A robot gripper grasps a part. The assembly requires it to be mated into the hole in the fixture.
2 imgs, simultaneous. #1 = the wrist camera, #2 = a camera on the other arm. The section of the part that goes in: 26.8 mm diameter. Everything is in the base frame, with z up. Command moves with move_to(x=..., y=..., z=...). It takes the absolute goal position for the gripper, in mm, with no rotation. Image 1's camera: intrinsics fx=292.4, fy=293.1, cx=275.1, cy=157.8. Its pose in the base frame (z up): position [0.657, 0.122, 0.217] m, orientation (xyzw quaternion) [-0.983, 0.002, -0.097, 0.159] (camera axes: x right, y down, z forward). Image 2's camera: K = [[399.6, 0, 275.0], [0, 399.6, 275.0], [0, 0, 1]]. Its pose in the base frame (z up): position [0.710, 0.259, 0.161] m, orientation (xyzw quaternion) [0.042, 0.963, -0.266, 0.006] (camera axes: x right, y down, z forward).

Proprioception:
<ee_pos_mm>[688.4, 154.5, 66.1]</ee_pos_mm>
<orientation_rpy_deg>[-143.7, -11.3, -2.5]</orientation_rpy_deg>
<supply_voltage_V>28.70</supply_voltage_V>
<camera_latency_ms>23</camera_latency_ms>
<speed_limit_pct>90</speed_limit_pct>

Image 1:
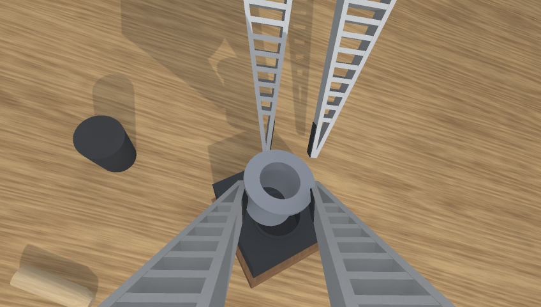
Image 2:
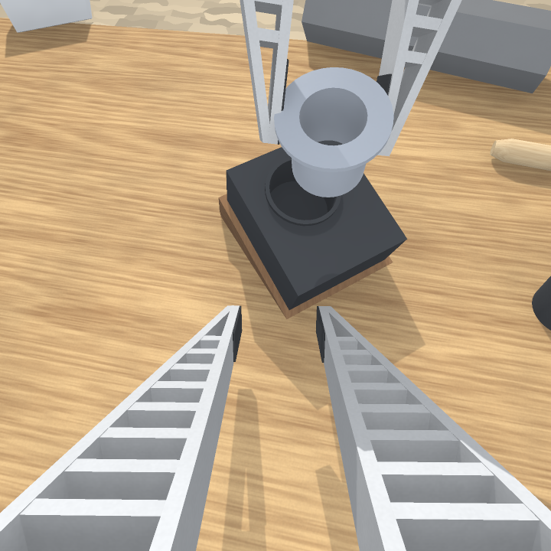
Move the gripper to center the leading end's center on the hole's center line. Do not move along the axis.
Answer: move_to(x=694.7, y=155.0, z=66.7)

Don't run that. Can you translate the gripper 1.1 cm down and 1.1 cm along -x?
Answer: move_to(x=677.4, y=154.5, z=55.1)
